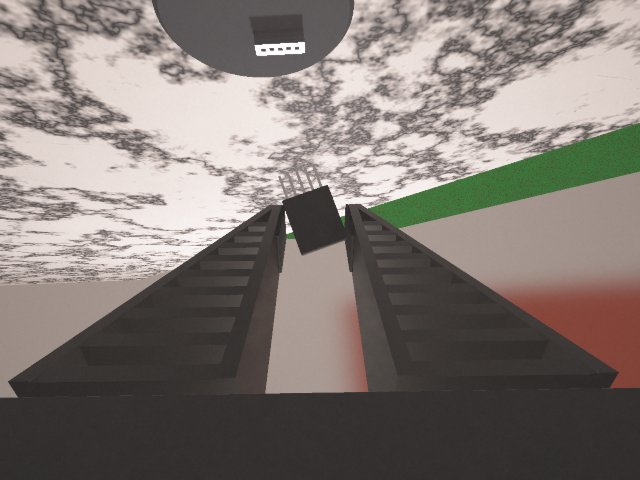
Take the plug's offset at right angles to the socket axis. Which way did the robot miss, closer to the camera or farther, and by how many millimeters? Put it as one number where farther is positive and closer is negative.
-1 mm

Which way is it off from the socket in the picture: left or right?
Right

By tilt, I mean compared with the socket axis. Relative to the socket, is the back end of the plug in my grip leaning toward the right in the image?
Yes

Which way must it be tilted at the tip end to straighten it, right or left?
right
